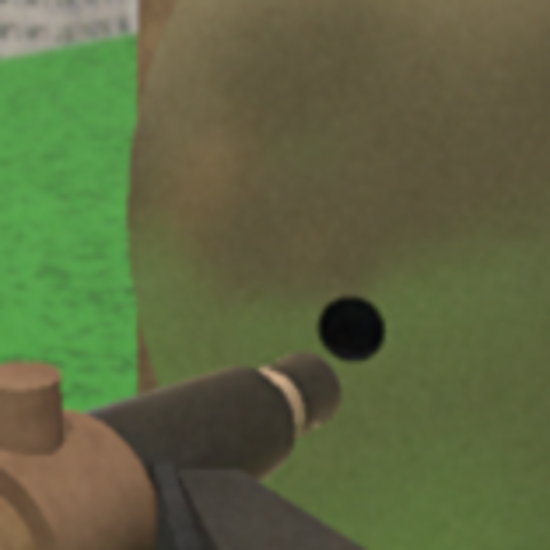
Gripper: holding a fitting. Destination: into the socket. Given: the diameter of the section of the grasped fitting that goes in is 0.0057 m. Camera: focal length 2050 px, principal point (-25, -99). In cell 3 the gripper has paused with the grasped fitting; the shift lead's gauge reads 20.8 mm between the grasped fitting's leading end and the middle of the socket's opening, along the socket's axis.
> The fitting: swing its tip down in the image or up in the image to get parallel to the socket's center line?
down
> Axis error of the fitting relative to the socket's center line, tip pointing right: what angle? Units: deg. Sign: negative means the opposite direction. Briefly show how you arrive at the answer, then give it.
Tip at (311, 386)
30 mm back along its center line: (65, 516)
If it were straight, that would be at (266, 515)
The difference has a component of 210.6 px left
At about 15.38 px/mm, that's 210.6 / 15.38 = 13.7 mm
Its back end leans asin(13.7 / 30) = 27° that way, so its tip points right
Answer: 27
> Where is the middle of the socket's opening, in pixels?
(351, 329)
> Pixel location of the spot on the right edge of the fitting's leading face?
(343, 394)
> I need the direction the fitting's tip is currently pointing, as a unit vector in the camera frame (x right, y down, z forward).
[0.67, -0.11, 0.74]
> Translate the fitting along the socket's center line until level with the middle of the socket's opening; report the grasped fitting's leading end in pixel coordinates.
(334, 321)
